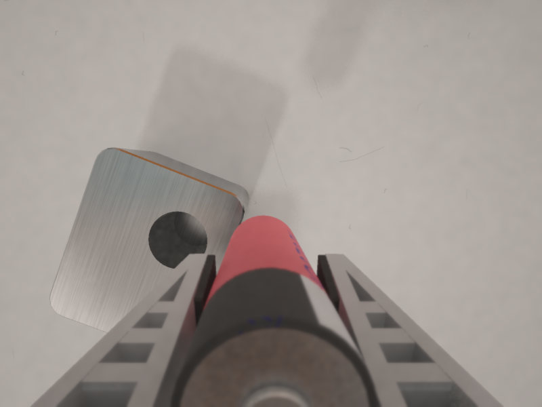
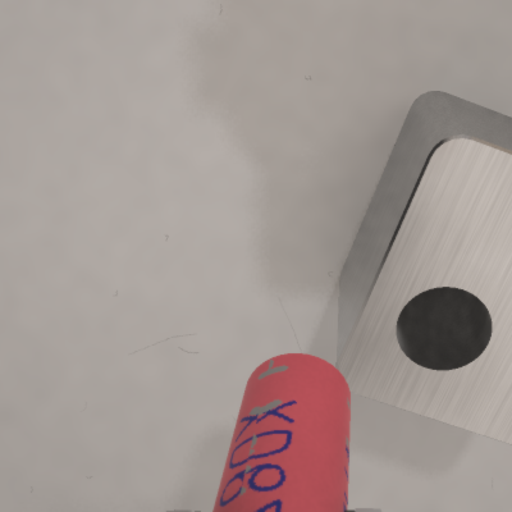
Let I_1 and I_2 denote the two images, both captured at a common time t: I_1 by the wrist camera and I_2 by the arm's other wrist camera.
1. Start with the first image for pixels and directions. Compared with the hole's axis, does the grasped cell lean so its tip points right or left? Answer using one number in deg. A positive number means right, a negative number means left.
-1
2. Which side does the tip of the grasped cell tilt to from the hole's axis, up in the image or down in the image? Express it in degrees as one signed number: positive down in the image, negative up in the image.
1
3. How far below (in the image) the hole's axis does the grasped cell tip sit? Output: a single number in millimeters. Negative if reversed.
-1.9
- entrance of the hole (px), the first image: (177, 240)
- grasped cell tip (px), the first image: (263, 248)
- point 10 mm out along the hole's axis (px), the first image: (170, 247)
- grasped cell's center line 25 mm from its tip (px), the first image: (264, 274)
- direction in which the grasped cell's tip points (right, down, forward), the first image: [-0.03, -0.10, 1.00]
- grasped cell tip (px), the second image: (297, 396)
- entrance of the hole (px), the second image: (444, 329)
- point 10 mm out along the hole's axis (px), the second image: (450, 357)
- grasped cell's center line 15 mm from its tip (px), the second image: (289, 458)
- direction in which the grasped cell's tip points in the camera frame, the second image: [0.02, -0.29, 0.96]
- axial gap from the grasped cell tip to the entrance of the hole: 19.2 mm
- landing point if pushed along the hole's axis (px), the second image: (305, 338)
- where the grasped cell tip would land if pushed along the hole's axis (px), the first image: (263, 235)
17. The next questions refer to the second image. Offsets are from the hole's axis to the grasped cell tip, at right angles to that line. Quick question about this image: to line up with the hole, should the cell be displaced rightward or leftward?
It should be displaced rightward.
